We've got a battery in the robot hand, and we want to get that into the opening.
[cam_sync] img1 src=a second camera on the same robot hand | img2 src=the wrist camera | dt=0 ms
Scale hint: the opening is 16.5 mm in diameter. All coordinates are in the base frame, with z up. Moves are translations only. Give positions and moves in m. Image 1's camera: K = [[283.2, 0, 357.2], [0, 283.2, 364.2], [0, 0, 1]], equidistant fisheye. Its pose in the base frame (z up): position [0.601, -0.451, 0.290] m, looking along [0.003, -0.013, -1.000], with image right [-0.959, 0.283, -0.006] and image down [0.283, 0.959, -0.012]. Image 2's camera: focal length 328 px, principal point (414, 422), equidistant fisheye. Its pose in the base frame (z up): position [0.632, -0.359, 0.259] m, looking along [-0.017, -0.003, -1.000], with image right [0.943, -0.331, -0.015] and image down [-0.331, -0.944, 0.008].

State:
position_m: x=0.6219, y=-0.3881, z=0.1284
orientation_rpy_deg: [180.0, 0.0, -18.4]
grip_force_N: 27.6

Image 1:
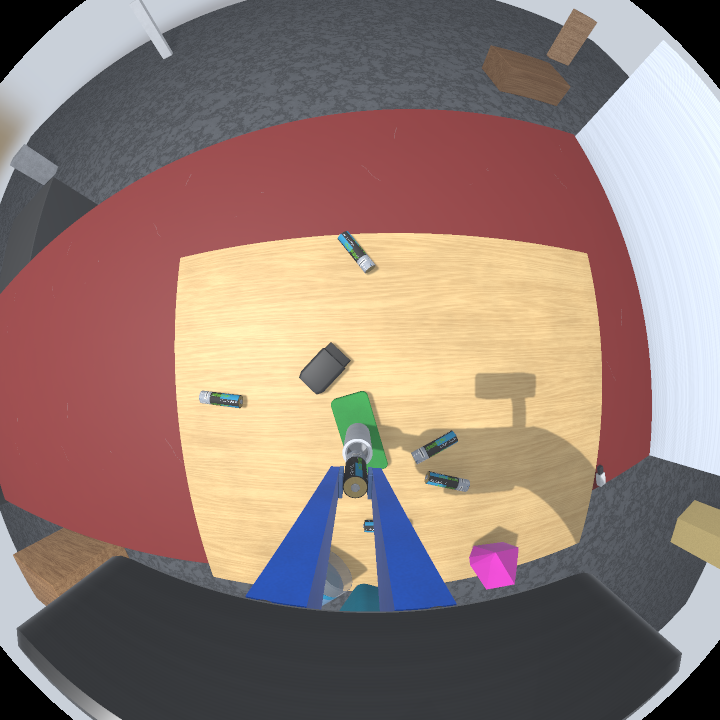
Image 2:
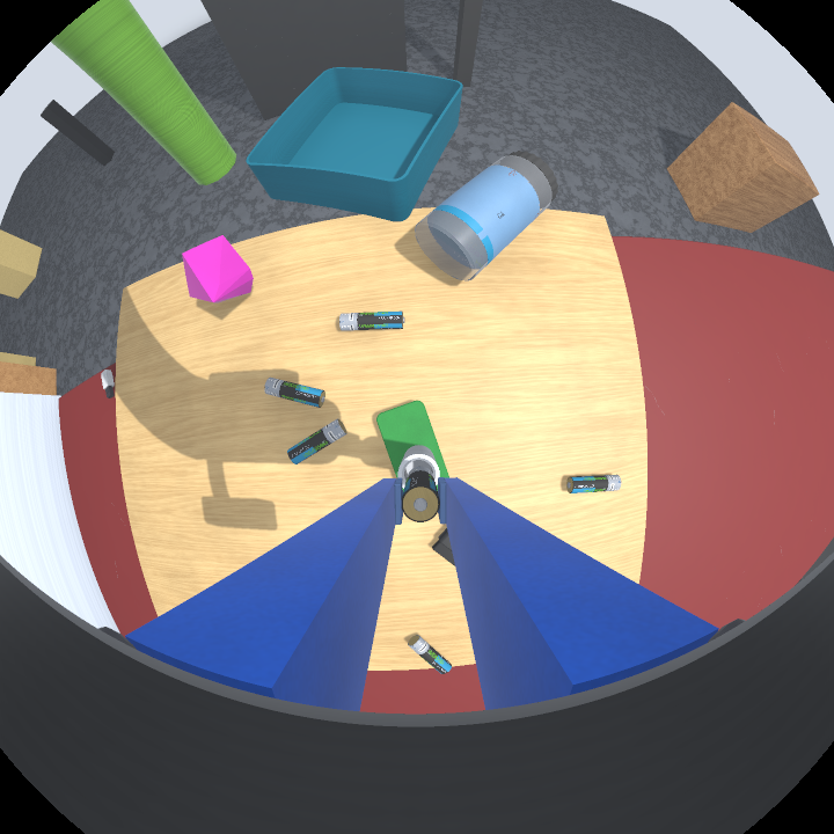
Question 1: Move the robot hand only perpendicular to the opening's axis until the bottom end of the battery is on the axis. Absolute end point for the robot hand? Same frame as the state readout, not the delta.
x=0.6211, y=-0.3877, z=0.1284
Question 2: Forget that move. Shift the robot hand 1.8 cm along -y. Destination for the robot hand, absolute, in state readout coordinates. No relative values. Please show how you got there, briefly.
Now at x=0.6219, y=-0.3881, z=0.1284
Move by x=0.0000, y=-0.0180, z=0.0000
x: 0.6219 + 0.0000 = 0.6219
y: -0.3881 - 0.0180 = -0.4061
z: 0.1284 + 0.0000 = 0.1284
=> x=0.6219, y=-0.4061, z=0.1284
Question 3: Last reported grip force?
27.6 N
